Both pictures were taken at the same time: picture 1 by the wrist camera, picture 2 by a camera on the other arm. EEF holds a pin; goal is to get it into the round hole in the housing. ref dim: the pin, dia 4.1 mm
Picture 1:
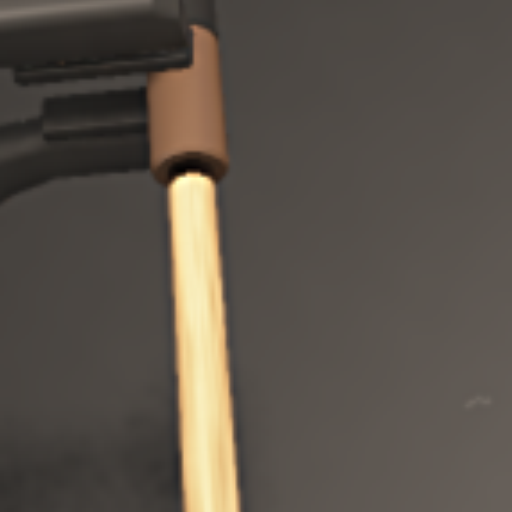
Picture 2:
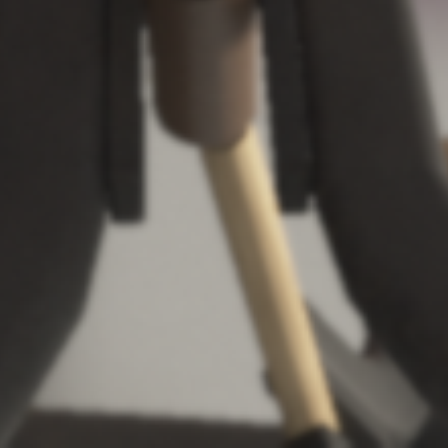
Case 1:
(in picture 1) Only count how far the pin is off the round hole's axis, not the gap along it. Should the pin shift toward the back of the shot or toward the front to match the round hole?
Toward the back
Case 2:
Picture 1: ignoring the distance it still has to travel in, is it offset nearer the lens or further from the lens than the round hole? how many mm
nearer the lens, 1.0 mm
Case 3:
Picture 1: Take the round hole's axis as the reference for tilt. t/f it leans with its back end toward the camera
true
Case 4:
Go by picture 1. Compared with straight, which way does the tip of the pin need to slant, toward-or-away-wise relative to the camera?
Toward the camera
